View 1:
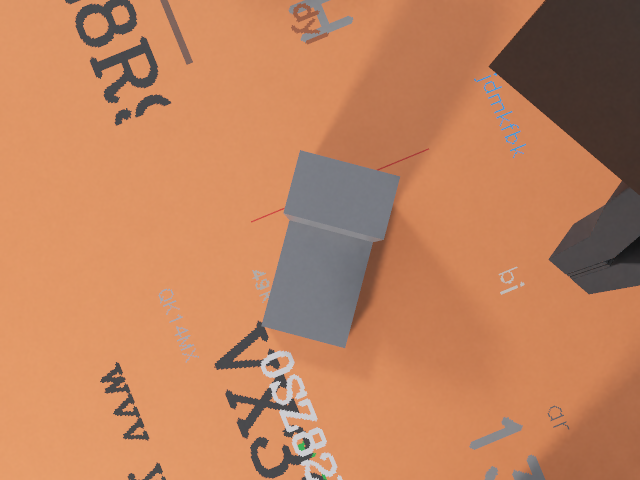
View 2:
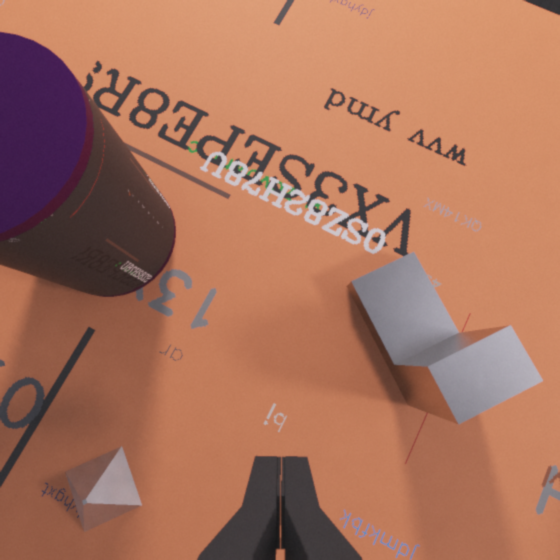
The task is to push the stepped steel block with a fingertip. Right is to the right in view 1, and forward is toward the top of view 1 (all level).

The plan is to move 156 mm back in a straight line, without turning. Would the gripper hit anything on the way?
Yes.
